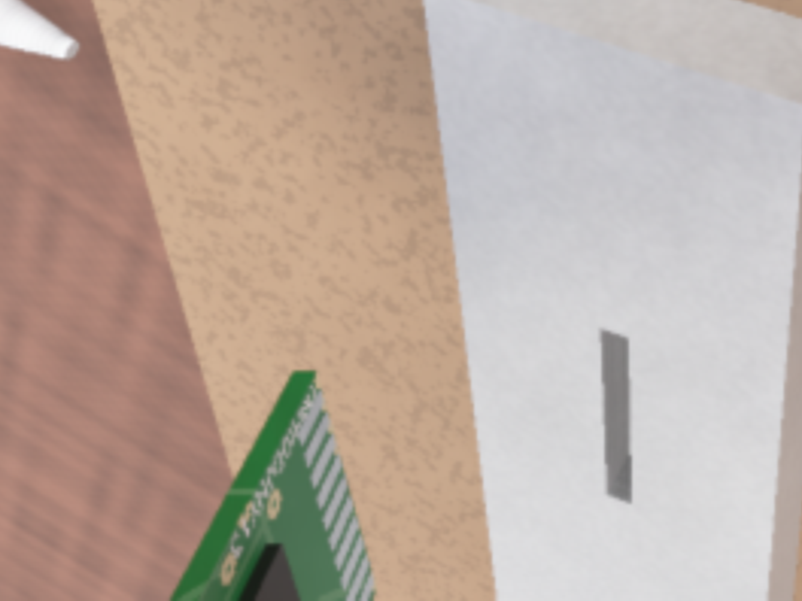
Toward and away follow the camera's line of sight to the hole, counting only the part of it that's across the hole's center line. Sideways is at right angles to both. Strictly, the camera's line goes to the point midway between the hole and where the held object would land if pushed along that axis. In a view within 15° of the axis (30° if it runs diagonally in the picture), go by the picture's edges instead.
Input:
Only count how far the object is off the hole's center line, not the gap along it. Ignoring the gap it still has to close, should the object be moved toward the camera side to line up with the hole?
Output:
No
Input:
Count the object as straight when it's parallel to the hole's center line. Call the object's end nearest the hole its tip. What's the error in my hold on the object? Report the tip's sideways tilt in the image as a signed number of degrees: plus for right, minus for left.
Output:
-12°
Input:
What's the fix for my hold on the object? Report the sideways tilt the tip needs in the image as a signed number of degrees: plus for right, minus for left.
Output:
12°
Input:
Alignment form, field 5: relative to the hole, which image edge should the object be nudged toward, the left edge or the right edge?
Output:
Right edge
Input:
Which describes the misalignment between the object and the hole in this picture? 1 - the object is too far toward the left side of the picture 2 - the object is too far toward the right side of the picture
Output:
1
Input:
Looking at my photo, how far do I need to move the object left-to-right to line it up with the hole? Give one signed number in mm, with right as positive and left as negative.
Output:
+14.6 mm
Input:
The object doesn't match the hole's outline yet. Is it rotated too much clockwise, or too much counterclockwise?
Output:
It's rotated too much counterclockwise.
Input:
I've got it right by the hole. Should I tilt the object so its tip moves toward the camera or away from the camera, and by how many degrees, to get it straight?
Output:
Tip toward the camera, 14°
